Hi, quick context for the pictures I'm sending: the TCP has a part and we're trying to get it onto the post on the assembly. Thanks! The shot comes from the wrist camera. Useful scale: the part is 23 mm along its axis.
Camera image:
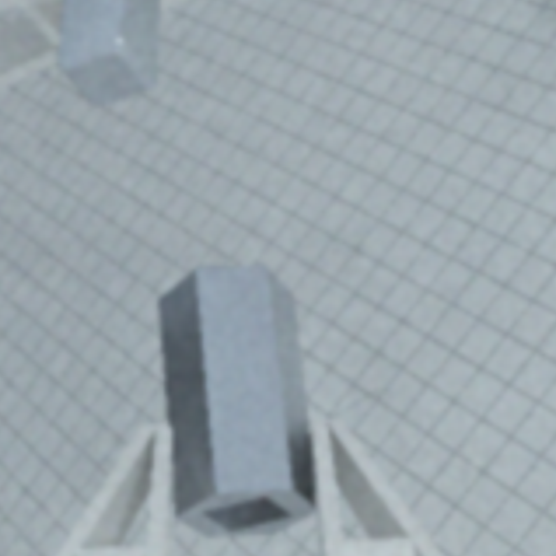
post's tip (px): (106, 80)
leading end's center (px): (225, 295)
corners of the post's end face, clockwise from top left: (62, 69), (118, 49), (149, 91), (95, 109)
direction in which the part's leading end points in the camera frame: [-0.09, -0.94, 0.34]
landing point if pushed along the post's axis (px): (226, 267)

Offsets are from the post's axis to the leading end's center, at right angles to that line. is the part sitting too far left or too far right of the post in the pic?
too far right

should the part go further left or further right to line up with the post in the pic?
further left

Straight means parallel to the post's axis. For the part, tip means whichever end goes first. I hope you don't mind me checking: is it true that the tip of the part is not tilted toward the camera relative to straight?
No

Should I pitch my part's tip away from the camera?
Yes.

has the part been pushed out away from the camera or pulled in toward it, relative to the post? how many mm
pushed out away from the camera, 25.2 mm

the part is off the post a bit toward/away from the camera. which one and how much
away, 25.2 mm

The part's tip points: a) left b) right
a
